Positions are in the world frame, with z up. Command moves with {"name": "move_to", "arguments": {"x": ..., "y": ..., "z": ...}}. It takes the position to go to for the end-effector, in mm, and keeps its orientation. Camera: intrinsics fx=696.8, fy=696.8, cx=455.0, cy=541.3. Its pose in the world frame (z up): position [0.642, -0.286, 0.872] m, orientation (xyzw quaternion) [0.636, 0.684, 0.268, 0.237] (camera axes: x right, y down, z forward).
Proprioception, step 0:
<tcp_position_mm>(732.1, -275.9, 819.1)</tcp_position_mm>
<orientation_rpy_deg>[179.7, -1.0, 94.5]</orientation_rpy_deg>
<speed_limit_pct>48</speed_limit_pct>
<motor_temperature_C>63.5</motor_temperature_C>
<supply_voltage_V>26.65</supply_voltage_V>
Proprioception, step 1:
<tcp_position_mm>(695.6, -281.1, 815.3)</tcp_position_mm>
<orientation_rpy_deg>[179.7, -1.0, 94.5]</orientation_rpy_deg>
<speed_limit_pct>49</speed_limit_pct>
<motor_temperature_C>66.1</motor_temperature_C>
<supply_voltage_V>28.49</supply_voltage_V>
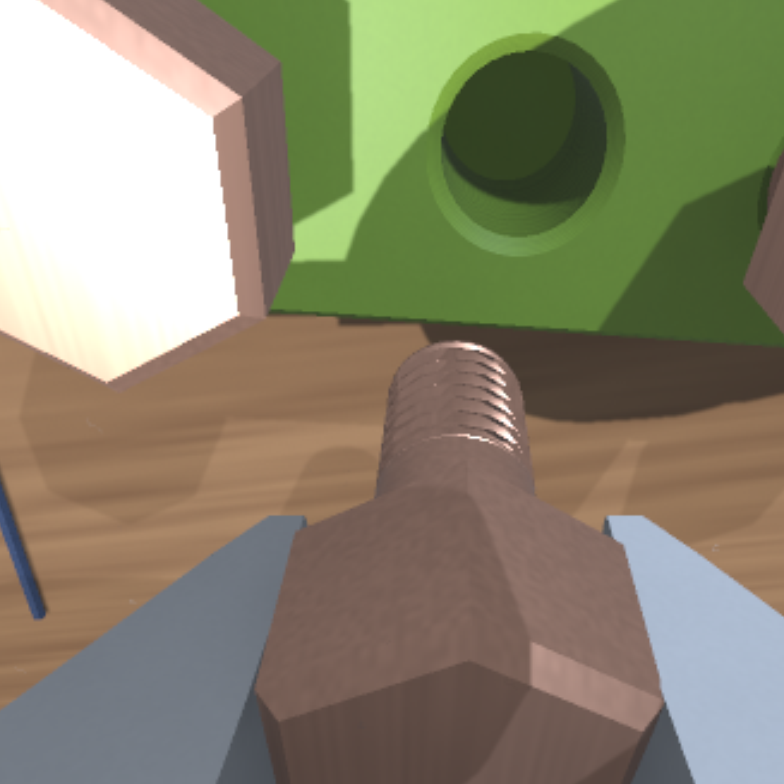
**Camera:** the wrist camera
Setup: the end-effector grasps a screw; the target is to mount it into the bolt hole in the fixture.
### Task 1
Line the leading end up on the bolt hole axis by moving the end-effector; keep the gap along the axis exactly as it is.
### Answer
{"name": "move_to", "arguments": {"x": 663.6, "y": -275.0, "z": 815.3}}
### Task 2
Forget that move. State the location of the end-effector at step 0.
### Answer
(732.1, -275.9, 819.1)
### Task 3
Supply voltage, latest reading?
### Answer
28.49 V
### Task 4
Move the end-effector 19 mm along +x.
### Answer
{"name": "move_to", "arguments": {"x": 714.6, "y": -281.1, "z": 815.3}}
